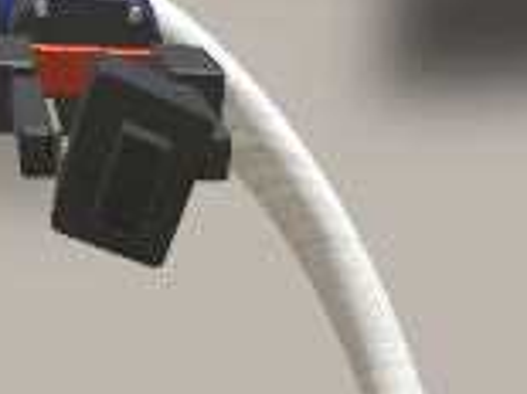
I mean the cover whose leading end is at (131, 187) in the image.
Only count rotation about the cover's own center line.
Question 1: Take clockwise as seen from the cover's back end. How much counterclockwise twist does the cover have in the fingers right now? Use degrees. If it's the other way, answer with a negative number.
18.8
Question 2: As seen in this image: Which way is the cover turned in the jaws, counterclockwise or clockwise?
Clockwise
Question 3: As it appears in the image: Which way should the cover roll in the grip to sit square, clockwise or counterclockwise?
Counterclockwise
